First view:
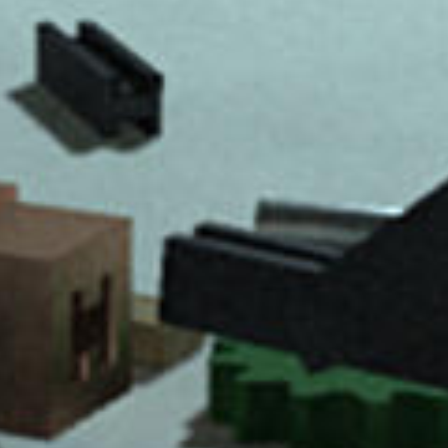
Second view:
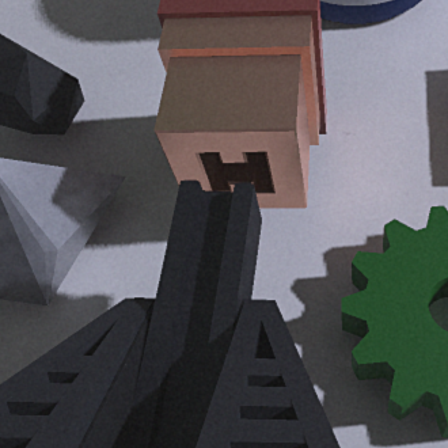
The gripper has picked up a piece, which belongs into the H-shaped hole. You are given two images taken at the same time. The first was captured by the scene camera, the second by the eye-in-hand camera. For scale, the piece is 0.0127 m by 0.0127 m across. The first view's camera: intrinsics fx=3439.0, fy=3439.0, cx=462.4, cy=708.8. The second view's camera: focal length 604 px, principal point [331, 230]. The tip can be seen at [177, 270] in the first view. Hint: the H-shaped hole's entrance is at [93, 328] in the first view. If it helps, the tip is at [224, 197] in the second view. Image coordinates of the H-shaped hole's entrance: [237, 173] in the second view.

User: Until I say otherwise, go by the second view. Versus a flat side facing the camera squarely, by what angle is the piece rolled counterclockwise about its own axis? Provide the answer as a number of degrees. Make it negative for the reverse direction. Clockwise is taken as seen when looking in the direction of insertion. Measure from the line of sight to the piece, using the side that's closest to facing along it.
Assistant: +14

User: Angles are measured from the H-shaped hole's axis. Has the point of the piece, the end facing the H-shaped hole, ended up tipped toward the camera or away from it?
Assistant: Toward the camera

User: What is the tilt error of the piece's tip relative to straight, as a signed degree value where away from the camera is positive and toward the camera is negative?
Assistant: -4°

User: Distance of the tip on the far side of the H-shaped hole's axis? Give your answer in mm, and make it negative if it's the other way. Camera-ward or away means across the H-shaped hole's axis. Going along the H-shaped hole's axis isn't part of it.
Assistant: -10.2

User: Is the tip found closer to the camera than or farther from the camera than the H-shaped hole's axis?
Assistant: Closer

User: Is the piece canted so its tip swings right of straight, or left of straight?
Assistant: Right

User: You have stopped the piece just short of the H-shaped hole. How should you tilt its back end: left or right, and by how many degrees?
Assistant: Right, 2°

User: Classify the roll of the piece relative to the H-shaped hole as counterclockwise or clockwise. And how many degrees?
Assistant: Clockwise, 2°

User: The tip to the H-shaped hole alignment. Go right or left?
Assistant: Right

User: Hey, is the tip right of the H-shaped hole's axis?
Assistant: No

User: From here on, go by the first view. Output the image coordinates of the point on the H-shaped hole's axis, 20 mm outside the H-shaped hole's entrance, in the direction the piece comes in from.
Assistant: [219, 347]

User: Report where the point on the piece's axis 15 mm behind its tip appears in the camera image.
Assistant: [271, 292]

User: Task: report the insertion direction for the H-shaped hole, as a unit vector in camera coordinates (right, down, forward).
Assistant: [-0.94, -0.17, 0.31]

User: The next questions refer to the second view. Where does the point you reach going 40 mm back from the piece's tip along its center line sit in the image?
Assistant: [184, 426]

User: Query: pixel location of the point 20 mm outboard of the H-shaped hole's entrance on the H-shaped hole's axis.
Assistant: [226, 259]

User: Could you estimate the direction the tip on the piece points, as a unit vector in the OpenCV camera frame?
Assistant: [0.07, -0.89, 0.46]

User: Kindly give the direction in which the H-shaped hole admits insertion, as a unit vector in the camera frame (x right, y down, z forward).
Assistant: [0.02, -0.86, 0.52]

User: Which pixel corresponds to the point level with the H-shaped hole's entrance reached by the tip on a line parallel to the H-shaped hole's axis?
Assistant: [231, 141]

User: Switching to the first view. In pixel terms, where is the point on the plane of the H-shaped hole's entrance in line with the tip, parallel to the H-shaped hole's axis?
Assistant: [96, 258]

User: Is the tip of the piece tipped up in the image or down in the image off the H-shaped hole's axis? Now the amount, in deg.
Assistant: Up, 4°
